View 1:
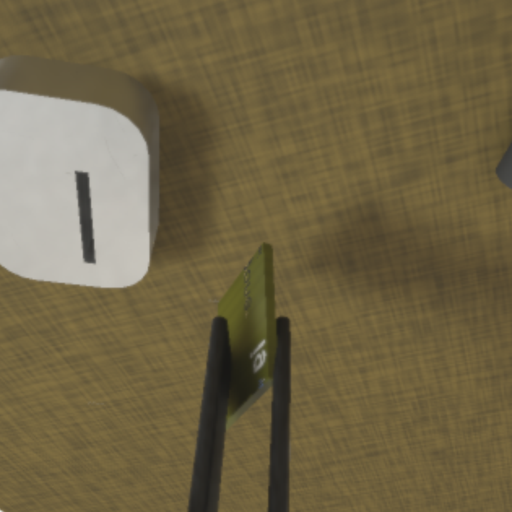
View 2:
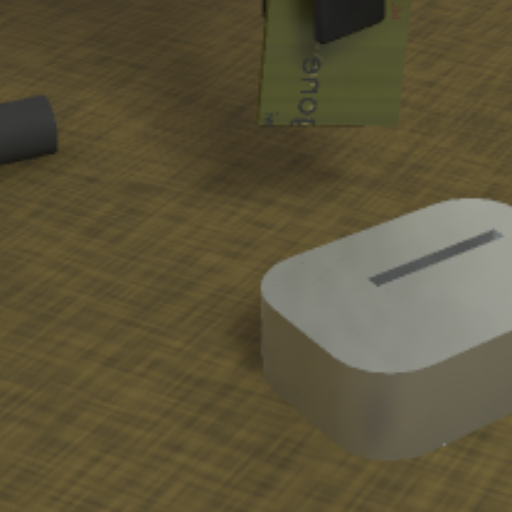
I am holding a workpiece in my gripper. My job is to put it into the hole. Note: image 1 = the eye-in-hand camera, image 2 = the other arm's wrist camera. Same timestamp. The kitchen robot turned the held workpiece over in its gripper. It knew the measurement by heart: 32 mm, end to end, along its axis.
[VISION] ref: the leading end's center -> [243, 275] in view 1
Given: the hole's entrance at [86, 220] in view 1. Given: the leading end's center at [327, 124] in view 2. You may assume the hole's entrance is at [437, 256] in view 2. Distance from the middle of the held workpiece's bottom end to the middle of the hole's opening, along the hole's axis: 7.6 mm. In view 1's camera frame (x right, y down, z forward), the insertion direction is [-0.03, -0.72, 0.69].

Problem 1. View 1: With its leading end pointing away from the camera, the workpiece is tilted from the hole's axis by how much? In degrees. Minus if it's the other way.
-9.9

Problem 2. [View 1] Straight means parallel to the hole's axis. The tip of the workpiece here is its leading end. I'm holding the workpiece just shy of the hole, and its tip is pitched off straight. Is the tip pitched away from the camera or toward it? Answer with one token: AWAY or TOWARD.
TOWARD

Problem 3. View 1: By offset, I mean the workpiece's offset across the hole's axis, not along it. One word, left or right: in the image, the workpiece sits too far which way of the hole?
right

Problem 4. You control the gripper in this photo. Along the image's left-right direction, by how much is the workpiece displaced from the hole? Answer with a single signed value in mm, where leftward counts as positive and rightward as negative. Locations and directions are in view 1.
-34.9 mm

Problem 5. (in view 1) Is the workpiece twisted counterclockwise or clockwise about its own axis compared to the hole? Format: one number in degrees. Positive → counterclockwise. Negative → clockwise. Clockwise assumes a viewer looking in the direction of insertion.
-19.3

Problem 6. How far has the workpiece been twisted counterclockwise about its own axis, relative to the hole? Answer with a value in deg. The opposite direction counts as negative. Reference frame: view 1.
-19.3

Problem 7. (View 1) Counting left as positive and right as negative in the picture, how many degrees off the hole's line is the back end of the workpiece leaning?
-6.6°

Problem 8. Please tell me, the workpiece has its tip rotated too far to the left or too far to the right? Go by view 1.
Too far to the left.

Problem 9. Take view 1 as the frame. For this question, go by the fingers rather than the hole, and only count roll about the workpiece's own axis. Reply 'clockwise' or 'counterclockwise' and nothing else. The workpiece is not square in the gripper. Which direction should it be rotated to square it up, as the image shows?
counterclockwise

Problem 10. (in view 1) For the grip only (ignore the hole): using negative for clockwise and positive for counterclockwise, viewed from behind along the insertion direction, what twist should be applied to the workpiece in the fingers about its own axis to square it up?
28.7°

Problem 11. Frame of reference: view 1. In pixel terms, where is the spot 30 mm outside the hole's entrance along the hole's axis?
[49, 318]

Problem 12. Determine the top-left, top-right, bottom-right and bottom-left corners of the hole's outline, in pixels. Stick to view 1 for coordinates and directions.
[74, 170], [88, 172], [95, 263], [83, 262]

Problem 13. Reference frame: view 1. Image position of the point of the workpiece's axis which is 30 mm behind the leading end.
[245, 397]

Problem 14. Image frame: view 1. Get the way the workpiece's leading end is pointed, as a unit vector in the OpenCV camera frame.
[-0.08, -0.84, 0.53]

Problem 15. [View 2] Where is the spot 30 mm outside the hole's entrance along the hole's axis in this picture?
[441, 80]

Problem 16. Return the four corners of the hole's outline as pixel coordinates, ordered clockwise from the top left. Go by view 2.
[367, 278], [494, 229], [504, 236], [377, 286]

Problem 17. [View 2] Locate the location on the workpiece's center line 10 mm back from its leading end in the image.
[333, 67]

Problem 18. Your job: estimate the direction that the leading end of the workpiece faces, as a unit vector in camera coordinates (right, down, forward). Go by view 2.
[-0.12, 0.97, 0.23]

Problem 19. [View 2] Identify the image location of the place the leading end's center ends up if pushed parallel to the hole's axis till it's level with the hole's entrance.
[328, 164]

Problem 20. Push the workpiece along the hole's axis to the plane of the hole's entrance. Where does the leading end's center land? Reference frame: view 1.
[245, 252]

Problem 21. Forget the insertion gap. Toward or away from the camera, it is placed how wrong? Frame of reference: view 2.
Too far away from the camera

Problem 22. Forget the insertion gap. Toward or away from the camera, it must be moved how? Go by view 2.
Toward the camera
